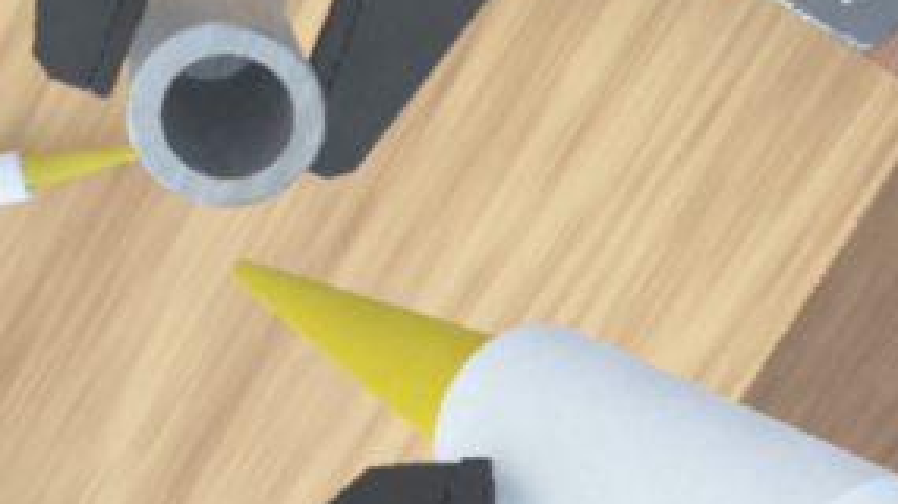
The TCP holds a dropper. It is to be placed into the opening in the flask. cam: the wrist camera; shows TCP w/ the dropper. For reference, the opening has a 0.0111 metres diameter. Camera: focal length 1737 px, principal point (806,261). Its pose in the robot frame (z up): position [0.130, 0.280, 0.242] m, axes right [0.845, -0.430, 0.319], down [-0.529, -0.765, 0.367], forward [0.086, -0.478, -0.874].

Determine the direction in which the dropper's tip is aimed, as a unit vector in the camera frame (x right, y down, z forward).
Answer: [-0.65, -0.22, 0.72]

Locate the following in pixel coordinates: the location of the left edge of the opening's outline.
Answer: (160,122)

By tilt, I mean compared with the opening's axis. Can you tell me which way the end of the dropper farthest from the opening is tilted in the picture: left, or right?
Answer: Right

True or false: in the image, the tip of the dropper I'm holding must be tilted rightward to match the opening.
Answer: True

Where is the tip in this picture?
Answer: (243,271)

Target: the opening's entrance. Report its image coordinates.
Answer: (228,117)

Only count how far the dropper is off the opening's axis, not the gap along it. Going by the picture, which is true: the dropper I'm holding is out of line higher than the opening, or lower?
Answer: lower

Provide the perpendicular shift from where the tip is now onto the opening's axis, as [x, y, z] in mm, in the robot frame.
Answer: [6.3, 11.3, -1.0]

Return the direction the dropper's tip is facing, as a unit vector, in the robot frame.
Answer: [-0.37, 0.11, -0.92]

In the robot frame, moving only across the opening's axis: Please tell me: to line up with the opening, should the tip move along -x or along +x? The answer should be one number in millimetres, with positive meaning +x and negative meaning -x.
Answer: 6

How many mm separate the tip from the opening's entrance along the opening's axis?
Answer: Unclear from nearly end-on: about 0 to 13 mm. A look from the side would settle it.

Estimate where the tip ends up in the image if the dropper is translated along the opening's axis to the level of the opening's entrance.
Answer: (241,260)

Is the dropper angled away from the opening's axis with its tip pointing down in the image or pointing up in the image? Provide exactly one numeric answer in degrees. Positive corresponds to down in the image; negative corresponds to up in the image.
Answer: 1
